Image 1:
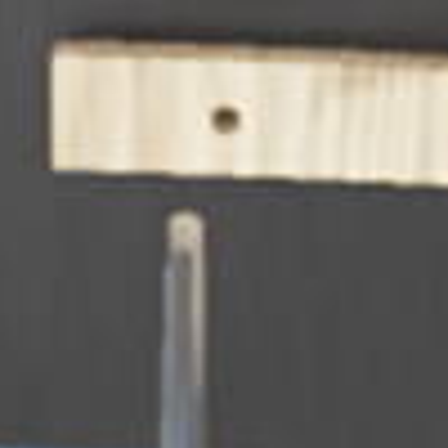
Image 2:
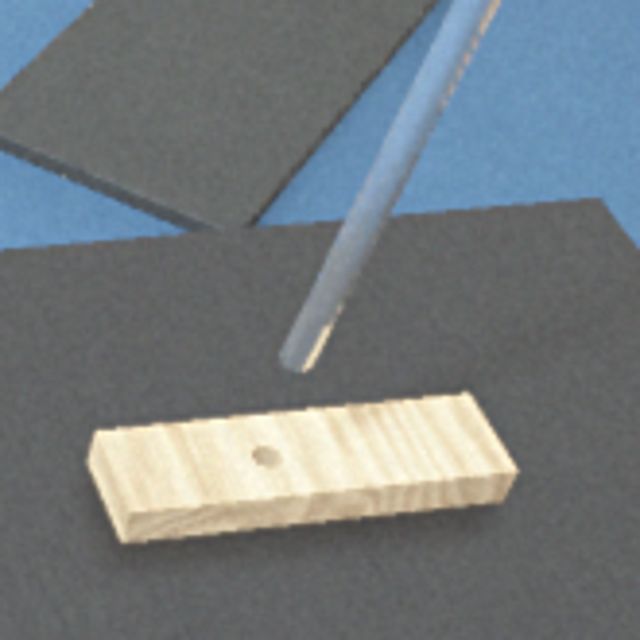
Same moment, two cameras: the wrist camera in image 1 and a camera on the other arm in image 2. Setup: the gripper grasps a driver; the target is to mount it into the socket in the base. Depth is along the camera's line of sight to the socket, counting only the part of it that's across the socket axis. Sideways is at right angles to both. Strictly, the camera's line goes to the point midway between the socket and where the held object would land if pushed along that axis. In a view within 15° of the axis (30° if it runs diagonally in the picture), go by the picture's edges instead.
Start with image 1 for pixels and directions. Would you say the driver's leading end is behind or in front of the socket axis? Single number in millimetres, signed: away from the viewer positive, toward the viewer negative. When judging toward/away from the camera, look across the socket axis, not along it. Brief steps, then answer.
Image 1: tip at [185, 226], socket at [226, 120]
Image 2: tip at [295, 361], socket at [267, 457]
Let g be the gap along the axis, d the offset away from image 1's camera, and s the offset to the right in image 1
s ≈ -5.2 mm
In image 1 it looks 14.0 mm out along the axis: 0.34 g + 0.94 d + 0.03 s = 14.0
In image 2 it looks 13.8 mm out along the axis: 0.74 g - 0.55 d + 0.39 s = 13.8
Solving: g = 25.7 mm, d = 5.8 mm
So: 5.8

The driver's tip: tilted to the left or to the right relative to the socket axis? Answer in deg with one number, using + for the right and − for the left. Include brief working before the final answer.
Tip at [185, 226]
30 mm back along its center line: [183, 354]
If it were straight, that would be at [180, 327]
The difference has a component of 3.5 px to the right
At about 8.48 px/mm, that's 3.5 / 8.48 = 0.4 mm
Its rear end leans asin(0.4 / 30) = 1° that way, so its tip points to the left
So: -1

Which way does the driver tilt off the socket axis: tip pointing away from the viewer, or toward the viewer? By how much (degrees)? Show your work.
If it were straight, the driver would be seen about 23° from end-on
It's seen about 30° from end-on
Its rear end leans 30 - 23 = 7° away from the viewer, so its tip points toward the viewer
So: Toward, 7 degrees

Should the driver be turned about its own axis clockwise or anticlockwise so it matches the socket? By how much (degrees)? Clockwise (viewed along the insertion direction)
Can't tell exactly from this view: probably between 24 degrees clockwise and 11 degrees anticlockwise. I'd look again from closer, or from another side.

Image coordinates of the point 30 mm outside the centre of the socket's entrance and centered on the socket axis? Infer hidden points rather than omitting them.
[226, 200]

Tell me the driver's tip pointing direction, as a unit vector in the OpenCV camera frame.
[0.05, -0.63, 0.77]

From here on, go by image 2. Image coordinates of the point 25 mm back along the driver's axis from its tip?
[357, 237]

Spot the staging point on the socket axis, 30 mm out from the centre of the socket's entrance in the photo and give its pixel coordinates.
[322, 309]

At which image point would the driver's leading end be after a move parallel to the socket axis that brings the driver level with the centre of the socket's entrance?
[249, 487]

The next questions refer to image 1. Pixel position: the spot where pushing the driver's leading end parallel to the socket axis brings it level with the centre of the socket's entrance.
[188, 155]

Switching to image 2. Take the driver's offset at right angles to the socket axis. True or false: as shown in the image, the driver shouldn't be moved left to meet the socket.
True
